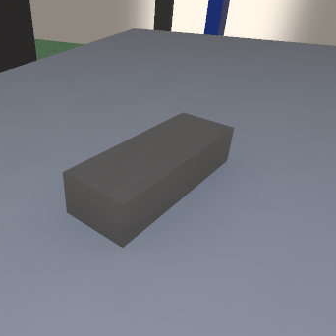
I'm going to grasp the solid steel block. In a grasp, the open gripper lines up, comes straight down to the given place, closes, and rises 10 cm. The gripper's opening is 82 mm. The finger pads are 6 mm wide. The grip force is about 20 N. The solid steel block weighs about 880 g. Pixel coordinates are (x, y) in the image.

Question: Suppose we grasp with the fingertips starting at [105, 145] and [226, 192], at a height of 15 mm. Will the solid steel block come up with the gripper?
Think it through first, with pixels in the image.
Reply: Way in: clear.
The fingers overlap it by 10 mm from their tips.
Width at the pads: 39 mm
Once gripped, the pads press on it head-on.
Weight: about 880 g
Center of mass: [159, 165], 5 mm horizontally from the middle of where it's gripped
The pads can hold that.
Answer: Yes.
